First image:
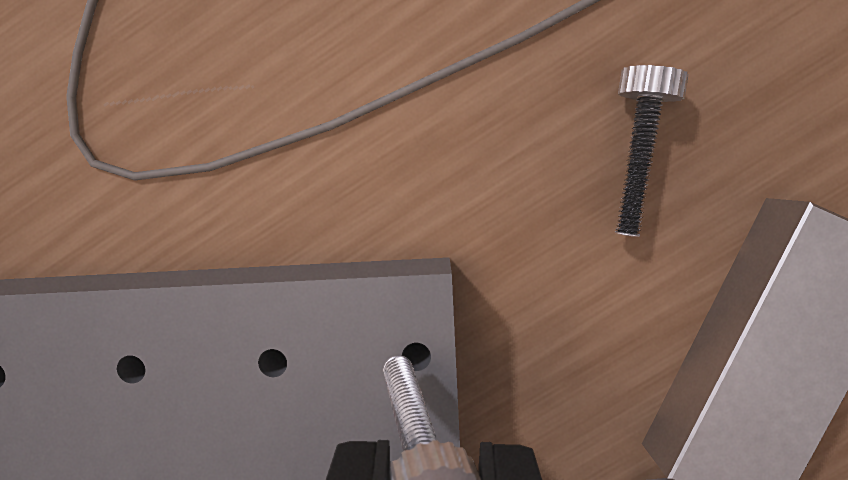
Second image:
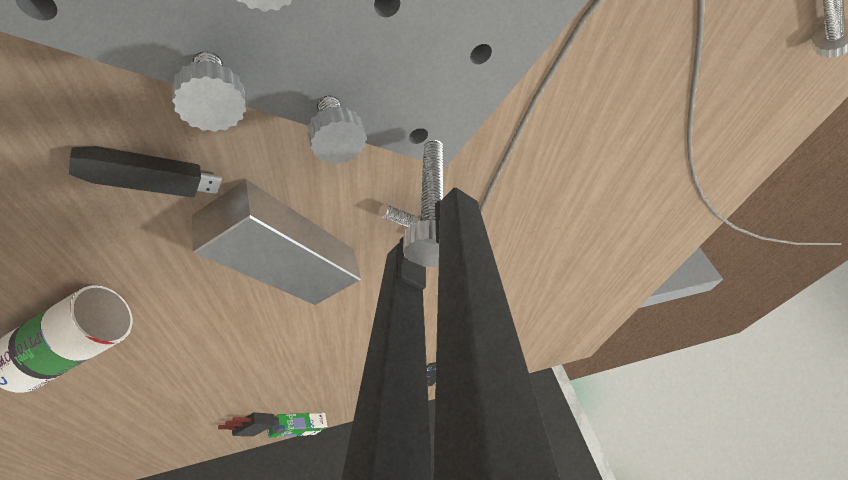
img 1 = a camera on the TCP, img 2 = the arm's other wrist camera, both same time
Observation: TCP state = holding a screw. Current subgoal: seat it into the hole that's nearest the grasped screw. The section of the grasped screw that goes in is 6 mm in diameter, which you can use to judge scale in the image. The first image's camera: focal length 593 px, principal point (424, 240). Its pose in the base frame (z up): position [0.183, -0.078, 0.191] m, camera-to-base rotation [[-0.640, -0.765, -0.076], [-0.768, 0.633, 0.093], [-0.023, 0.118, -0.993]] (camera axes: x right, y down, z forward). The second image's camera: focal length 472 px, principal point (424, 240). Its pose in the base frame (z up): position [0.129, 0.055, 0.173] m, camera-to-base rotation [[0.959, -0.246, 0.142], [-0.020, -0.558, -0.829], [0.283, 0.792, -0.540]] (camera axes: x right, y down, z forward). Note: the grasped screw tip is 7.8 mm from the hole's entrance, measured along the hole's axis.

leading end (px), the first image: (397, 367)
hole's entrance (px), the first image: (416, 356)
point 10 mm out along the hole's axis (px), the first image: (414, 372)
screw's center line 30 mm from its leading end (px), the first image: (427, 470)
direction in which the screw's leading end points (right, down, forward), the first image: [-0.20, -0.33, 0.92]
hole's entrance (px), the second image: (418, 136)
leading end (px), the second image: (433, 145)
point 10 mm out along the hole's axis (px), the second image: (427, 158)
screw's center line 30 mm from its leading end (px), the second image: (431, 228)
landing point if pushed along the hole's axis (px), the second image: (425, 128)
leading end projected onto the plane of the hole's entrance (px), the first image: (400, 355)

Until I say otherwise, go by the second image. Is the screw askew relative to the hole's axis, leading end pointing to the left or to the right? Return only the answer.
right

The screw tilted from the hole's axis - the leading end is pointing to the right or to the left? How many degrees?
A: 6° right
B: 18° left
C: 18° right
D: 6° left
C

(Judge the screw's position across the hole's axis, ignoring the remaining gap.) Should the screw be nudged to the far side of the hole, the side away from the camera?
Yes

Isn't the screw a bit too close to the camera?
Yes

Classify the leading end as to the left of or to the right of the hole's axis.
right

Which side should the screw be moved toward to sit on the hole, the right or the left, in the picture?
left

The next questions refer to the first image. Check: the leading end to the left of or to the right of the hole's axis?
left

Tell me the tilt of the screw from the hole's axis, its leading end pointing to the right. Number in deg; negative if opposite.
-14

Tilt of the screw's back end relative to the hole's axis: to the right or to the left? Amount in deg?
right, 14°
